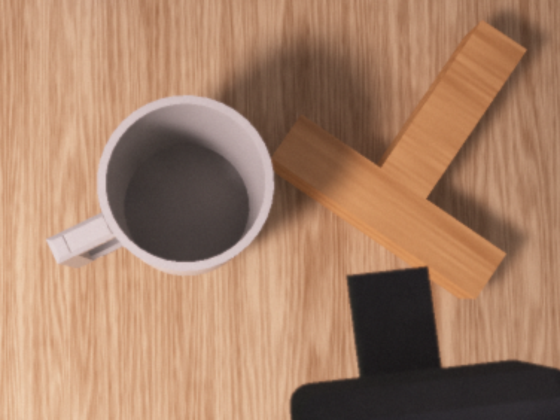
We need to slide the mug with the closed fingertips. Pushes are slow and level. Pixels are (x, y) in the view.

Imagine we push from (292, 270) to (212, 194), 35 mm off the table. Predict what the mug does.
It slides, and turns counterclockwise by about 45° (seen from above).
